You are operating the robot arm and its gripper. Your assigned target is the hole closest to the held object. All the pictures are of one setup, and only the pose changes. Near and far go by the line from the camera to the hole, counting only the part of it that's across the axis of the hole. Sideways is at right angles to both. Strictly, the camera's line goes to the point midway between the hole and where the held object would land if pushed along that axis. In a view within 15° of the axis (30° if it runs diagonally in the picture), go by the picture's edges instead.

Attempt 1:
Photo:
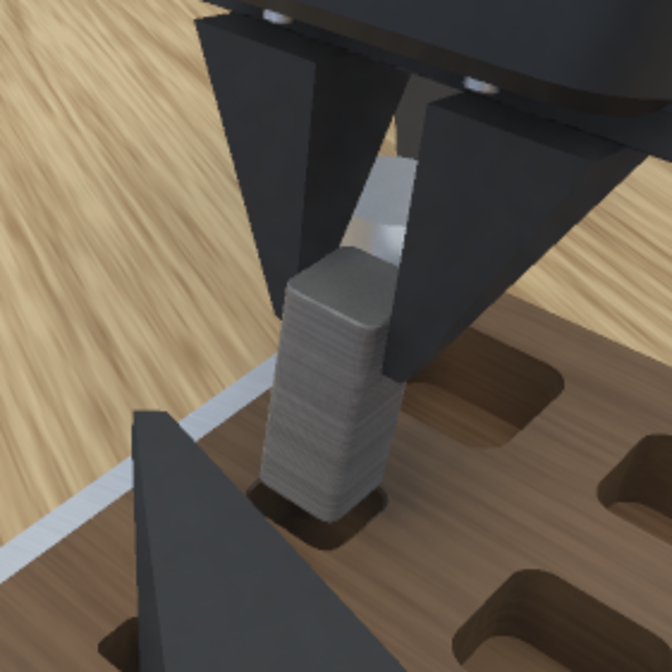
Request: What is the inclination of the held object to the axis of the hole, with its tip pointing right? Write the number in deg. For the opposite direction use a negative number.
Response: 0
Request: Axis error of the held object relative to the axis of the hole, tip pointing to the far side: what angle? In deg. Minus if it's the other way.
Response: 0
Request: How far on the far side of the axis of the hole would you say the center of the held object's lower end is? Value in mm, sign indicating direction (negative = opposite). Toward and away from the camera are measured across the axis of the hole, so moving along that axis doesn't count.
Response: 0.0
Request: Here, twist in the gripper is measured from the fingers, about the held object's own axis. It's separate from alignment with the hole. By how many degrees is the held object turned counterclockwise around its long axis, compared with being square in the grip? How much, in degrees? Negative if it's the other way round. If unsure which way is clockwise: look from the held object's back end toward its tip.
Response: 0
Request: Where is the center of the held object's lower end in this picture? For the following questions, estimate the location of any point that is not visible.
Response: (320, 478)

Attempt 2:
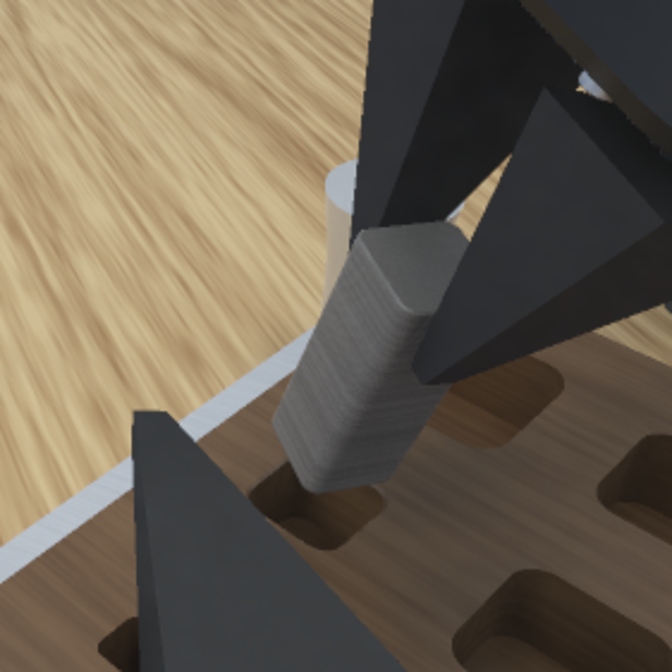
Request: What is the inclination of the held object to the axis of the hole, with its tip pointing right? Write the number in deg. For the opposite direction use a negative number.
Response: -11
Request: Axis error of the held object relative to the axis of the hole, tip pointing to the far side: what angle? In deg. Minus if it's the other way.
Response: +6
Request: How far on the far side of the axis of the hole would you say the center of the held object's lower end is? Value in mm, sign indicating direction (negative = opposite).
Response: -6.0
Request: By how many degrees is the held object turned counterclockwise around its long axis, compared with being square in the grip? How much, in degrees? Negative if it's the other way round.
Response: 0
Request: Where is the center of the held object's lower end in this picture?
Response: (330, 448)

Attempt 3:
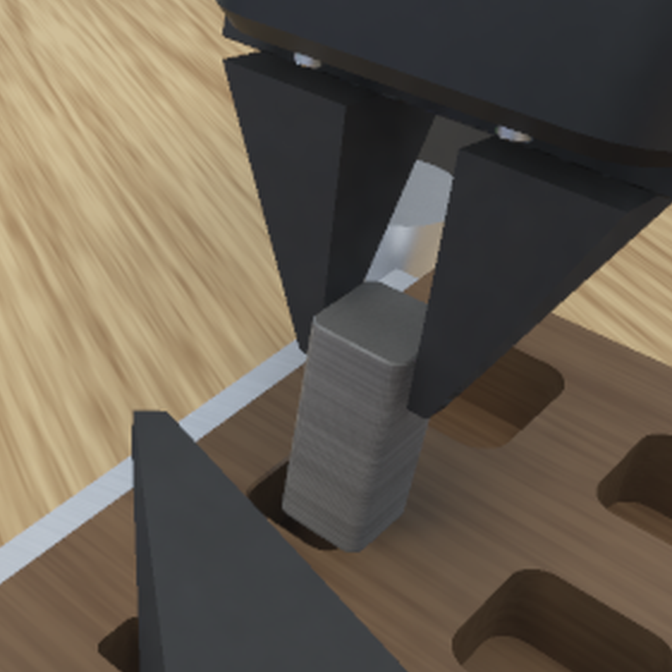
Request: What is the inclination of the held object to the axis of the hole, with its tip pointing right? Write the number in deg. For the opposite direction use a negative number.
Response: 0
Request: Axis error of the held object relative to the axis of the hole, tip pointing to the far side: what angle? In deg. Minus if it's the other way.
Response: 0
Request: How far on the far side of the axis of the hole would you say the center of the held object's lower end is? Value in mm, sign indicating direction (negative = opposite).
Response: -1.8
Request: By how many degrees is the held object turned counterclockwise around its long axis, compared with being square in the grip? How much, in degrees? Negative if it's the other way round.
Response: 0
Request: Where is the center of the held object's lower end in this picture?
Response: (342, 508)

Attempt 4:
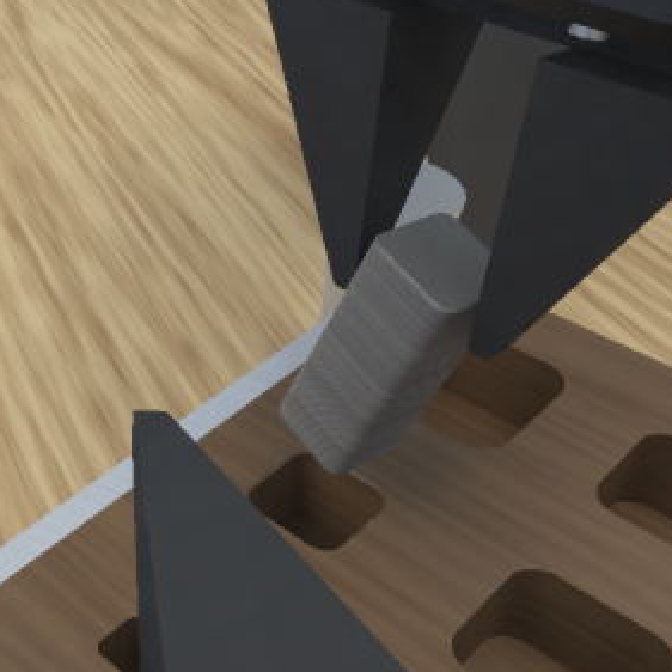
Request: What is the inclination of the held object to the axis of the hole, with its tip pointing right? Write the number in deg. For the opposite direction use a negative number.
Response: -14
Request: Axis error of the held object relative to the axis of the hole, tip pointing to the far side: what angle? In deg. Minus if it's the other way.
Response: +7
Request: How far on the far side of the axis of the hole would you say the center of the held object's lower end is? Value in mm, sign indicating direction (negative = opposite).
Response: +6.5
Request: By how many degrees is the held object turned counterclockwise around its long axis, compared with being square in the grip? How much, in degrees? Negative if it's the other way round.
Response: -10
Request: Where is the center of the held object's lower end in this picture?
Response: (336, 427)

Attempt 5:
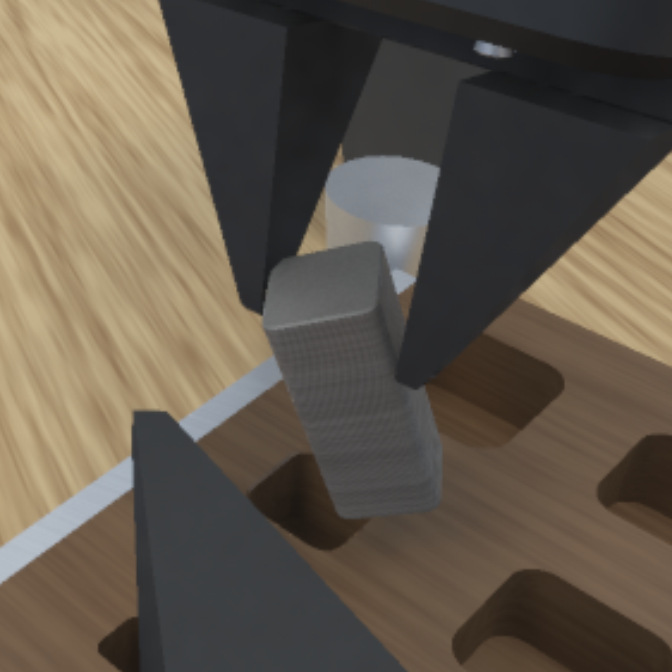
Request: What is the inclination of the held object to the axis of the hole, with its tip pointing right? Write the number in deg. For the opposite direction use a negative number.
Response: +22
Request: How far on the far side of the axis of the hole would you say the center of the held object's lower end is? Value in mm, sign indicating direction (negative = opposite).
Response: -6.5
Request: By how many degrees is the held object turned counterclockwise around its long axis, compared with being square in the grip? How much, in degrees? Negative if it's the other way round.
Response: +31
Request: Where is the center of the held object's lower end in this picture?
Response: (389, 479)

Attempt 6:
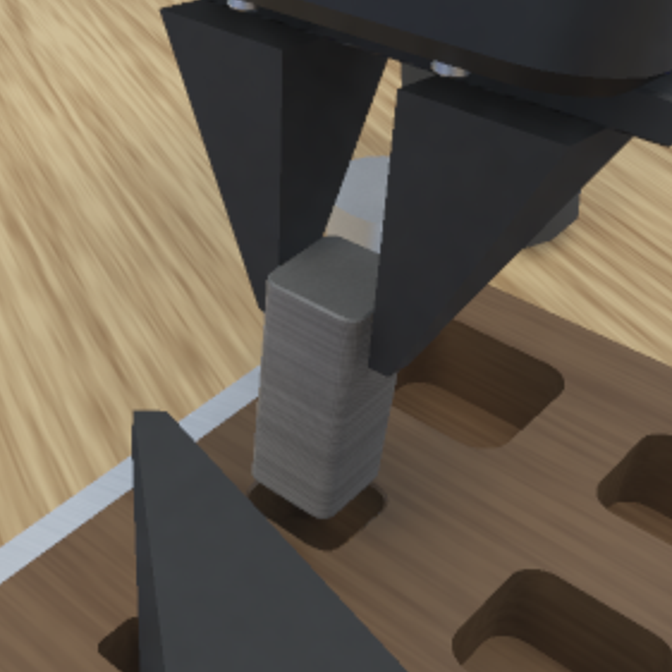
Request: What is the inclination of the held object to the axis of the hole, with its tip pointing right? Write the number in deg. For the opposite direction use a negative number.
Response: +2
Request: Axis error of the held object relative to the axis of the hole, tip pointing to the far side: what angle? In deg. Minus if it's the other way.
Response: +2
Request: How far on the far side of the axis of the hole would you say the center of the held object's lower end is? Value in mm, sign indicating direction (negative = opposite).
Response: -3.8
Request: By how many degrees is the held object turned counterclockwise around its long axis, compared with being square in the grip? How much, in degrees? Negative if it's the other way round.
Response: 0
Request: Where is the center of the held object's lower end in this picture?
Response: (314, 473)
